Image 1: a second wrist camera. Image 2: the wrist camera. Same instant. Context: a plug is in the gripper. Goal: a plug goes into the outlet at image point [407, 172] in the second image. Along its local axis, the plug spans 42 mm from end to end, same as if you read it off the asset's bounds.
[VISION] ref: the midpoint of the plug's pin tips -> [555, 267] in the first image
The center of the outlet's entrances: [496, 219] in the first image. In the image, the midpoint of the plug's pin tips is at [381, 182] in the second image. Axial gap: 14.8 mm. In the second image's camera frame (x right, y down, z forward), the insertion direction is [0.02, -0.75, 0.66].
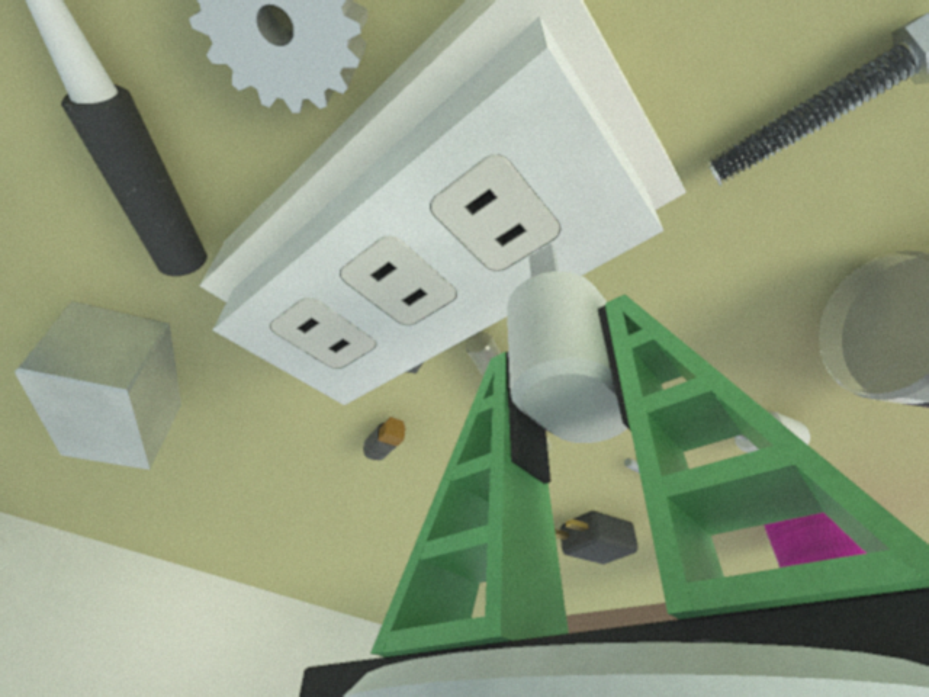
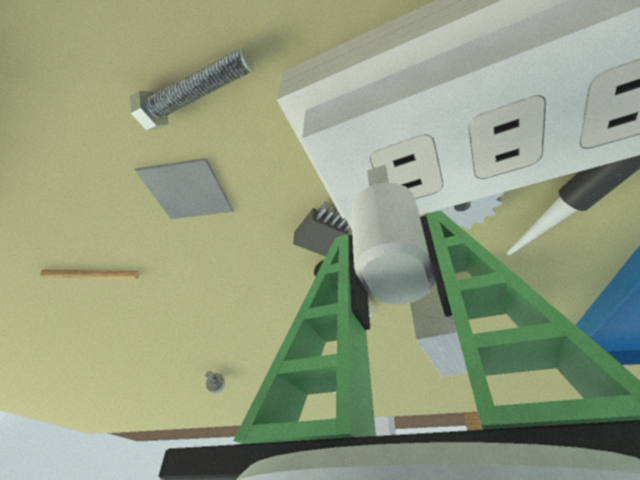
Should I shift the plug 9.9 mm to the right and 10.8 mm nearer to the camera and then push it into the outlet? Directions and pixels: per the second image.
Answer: Not yet. That move goes the wrong way. Move the plug 9.9 mm to the right and 10.8 mm further from the camera. Then slide it straight in.
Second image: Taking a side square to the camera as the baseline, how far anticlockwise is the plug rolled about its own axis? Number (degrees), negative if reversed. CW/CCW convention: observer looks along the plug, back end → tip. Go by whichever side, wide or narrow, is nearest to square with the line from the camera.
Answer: 8
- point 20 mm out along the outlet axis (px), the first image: [497, 269]
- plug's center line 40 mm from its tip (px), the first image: [577, 404]
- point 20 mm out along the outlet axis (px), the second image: [416, 207]
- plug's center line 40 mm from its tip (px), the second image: [396, 276]
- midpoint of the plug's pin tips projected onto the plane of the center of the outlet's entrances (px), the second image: [377, 157]
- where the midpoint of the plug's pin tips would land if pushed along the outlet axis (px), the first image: [550, 231]
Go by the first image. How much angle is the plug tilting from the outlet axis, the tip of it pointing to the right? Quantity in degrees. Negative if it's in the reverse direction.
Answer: 0
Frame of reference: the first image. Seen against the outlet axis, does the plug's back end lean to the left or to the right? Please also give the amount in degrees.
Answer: 0°
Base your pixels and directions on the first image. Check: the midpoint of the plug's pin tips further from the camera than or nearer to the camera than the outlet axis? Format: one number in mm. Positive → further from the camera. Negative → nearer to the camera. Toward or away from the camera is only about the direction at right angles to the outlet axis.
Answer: 5.8
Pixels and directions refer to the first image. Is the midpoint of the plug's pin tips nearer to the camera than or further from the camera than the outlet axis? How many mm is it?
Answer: further, 5.8 mm
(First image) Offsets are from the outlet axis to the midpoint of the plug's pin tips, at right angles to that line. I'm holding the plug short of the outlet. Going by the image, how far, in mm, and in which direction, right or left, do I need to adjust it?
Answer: 13.5 mm, left
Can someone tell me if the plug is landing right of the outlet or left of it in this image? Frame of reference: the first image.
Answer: It's landing right of it.
